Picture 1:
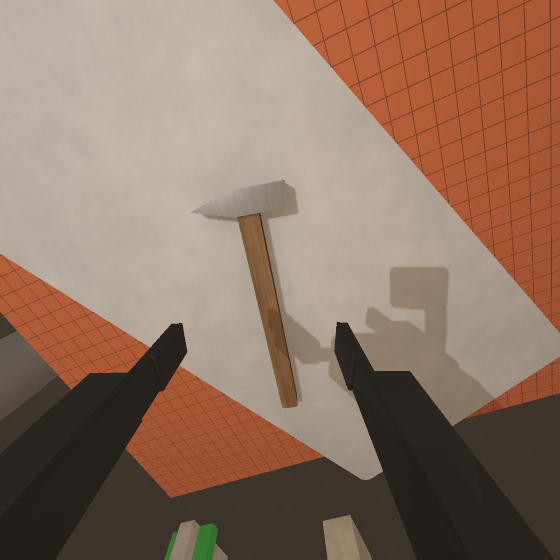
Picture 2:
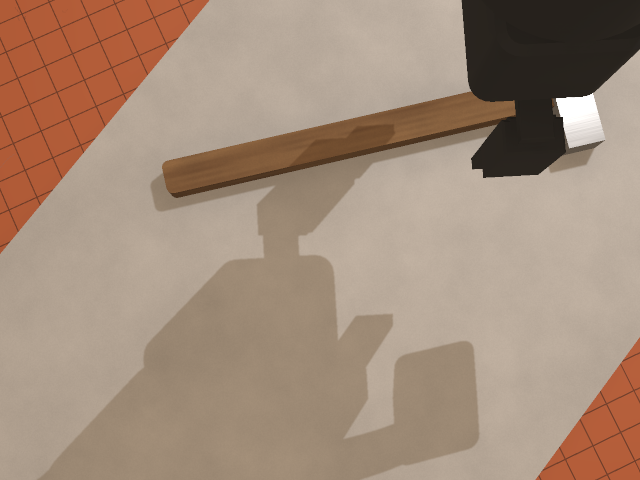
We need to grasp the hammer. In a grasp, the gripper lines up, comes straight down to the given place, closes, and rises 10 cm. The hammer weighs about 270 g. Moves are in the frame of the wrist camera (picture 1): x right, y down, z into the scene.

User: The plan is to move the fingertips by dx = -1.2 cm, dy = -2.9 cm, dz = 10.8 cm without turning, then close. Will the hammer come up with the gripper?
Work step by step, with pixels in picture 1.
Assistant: Open fingertips: (218, 281) and (297, 281)
Their height above the table: 0.4 cm
Way in: clear.
The fingers overlap it by 1.2 cm from their tips.
Width at the pads: 2.0 cm
Once gripped, the pads press on it head-on.
Weight: about 270 g
Center of mass: (253, 223), 5.9 cm horizontally from the middle of where it's gripped
The pads can hold that.
Answer: Yes.
